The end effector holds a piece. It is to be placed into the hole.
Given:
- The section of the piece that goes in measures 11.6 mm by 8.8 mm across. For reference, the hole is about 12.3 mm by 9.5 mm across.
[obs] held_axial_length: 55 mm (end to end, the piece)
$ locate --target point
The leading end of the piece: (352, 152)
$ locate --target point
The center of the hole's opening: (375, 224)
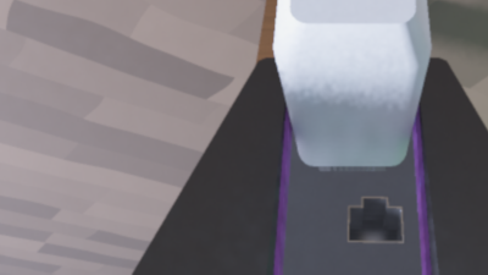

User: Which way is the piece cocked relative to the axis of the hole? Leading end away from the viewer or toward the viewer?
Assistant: Away
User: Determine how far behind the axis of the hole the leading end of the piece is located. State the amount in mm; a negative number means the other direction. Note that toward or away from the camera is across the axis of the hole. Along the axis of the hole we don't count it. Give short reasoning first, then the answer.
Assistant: Leading end at (352, 152), hole at (375, 224)
Gap along the axis ≈ 41.6 mm
Pushed straight in, it lands at (350, 231)
Its miss has a component of 9.7 px toward the viewer
Scale that way ≈ 4.58 px/mm
Offset = 9.7 / 4.58 = 2.1 mm
=> -2.1
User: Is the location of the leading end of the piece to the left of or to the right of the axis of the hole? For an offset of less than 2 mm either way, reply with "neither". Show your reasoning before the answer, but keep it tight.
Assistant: Leading end at (352, 152), hole at (375, 224)
Gap along the axis ≈ 41.6 mm
Pushed straight in, it lands at (350, 231)
Its miss has a component of 24.0 px to the left
Scale that way ≈ 4.29 px/mm
Offset = 24.0 / 4.29 = 5.6 mm
=> Left
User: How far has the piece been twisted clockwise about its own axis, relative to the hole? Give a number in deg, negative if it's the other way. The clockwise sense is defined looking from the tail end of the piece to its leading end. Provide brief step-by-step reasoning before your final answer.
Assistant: Across its leading end, its midline runs from (320, 152) to (384, 152)
Matched to the hole, that would run from (320, 151) to (384, 152)
So it's rolled about 1° anticlockwise
=> -1
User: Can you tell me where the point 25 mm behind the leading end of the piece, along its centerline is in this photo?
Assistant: (352, 96)
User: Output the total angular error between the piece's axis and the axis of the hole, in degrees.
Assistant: 7
